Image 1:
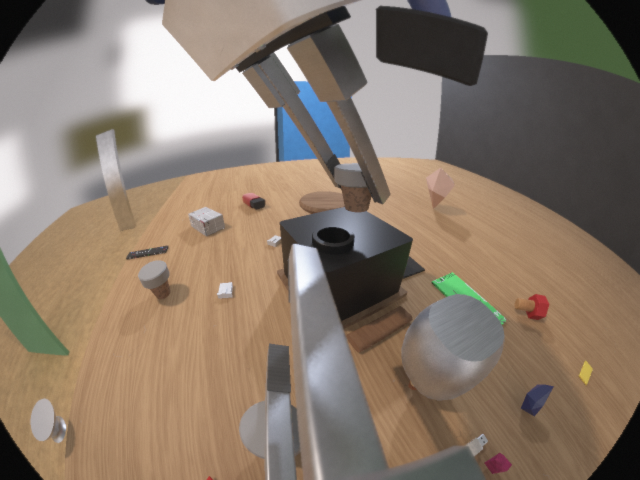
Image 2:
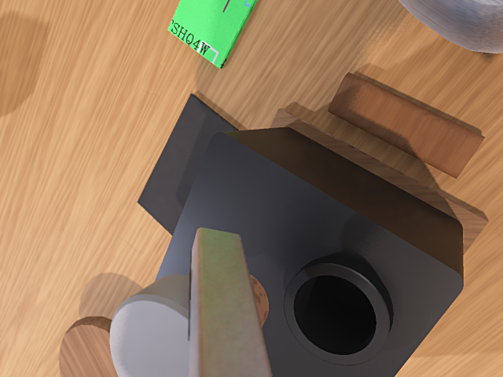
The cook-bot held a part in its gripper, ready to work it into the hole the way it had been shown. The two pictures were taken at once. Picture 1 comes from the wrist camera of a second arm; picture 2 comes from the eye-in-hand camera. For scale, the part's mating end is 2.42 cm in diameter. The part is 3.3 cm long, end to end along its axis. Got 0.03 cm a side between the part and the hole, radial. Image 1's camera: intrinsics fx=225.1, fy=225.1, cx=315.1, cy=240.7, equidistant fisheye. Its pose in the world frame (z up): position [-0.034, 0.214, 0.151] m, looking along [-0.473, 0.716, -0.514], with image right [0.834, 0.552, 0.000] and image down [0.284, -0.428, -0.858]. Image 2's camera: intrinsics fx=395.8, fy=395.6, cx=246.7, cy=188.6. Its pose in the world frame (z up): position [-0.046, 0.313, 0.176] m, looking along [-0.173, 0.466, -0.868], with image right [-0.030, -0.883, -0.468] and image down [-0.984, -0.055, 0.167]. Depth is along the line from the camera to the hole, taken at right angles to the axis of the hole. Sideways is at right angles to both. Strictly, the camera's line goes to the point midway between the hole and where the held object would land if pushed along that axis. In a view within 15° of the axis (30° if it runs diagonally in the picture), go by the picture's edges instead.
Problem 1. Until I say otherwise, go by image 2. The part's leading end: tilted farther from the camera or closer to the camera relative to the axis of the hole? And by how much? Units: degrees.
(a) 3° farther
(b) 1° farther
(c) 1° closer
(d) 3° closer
d

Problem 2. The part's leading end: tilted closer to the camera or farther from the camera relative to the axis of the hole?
Closer
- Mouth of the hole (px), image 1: (333, 234)
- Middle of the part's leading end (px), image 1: (356, 208)
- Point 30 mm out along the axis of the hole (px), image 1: (335, 196)
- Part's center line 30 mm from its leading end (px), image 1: (357, 170)
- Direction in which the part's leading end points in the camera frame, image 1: [0.04, 0.88, 0.47]
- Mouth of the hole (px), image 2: (332, 315)
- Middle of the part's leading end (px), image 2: (239, 298)
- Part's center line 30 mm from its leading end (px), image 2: (172, 362)
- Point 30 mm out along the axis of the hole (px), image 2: (296, 373)
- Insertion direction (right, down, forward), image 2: [0.47, -0.17, 0.87]
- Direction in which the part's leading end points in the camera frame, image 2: [0.48, -0.23, 0.85]
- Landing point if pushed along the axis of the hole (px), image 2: (263, 279)
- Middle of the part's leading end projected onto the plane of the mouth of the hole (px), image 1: (355, 225)
